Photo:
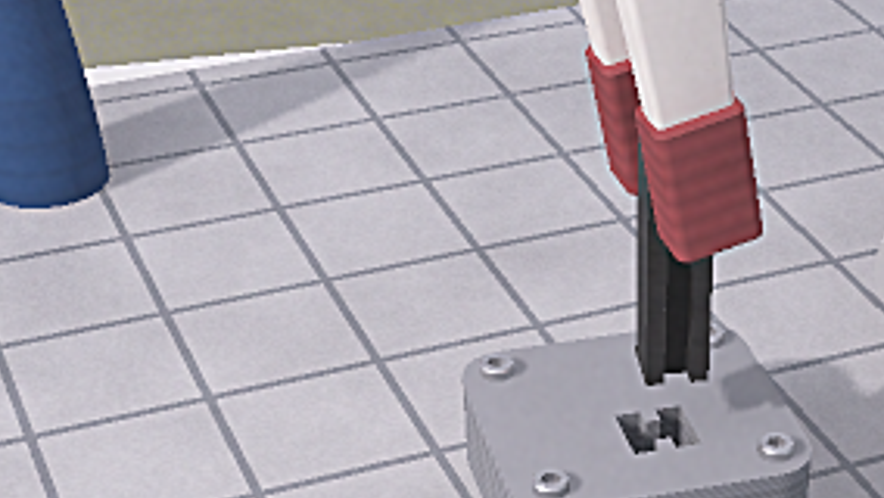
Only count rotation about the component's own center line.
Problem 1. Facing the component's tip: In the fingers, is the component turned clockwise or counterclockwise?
Counterclockwise
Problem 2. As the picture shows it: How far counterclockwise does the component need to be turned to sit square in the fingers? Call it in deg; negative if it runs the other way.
10
